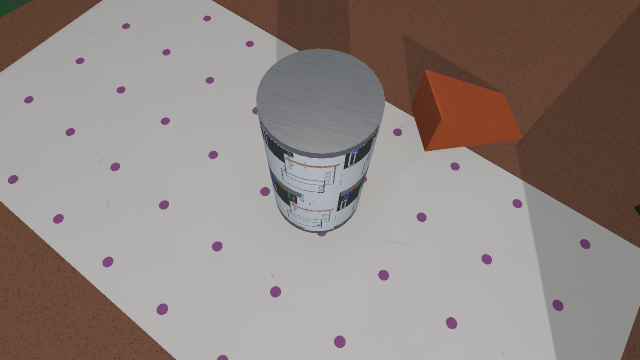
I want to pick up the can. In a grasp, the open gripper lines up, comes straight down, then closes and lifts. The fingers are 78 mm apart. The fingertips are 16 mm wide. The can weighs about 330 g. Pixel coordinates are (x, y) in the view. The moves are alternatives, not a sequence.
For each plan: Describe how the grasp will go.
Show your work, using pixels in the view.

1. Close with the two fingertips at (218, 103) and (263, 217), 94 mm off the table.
Way in: clear.
Between the pads: nothing. They close 8 mm to the side of it.
Answer: The fingers miss it, and close on air.

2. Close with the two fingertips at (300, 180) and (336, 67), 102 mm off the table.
Way in: clear.
The fingers overlap it by 20 mm from their tips.
Width at the pads: 65 mm
Once gripped, the pads press on it head-on.
Weight: about 330 g
Center of mass: (318, 155), 0 mm horizontally from the middle of where it's gripped
The pads can hold that.
Answer: It's held firmly, and lifts cleanly.
